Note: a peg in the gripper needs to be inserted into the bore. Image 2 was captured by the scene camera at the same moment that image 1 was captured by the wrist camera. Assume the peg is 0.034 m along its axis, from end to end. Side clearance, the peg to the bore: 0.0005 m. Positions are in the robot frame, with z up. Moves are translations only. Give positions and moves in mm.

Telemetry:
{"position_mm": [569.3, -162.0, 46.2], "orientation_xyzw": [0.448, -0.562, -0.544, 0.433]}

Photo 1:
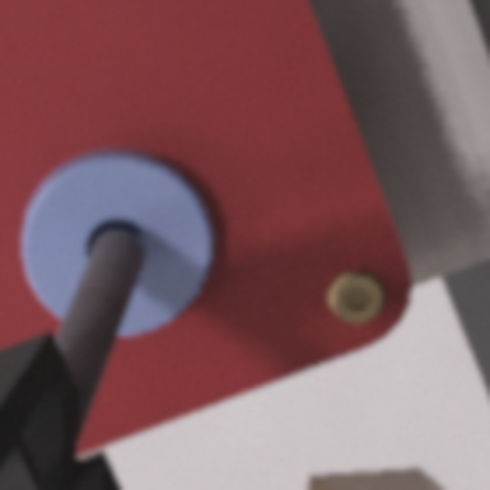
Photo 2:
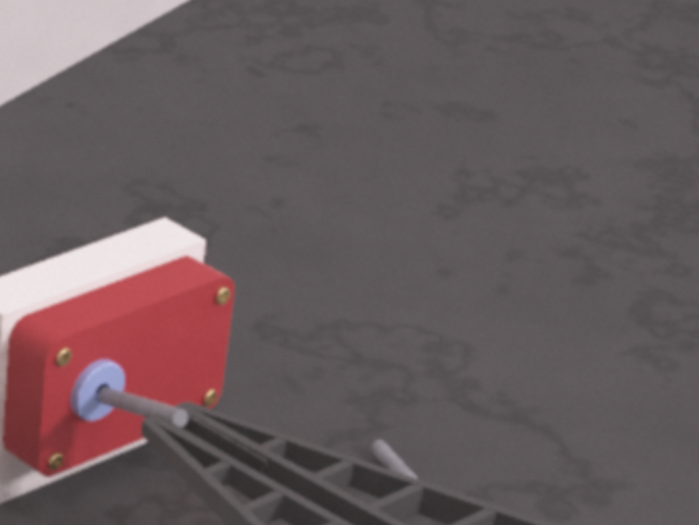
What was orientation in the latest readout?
[0.448, -0.562, -0.544, 0.433]
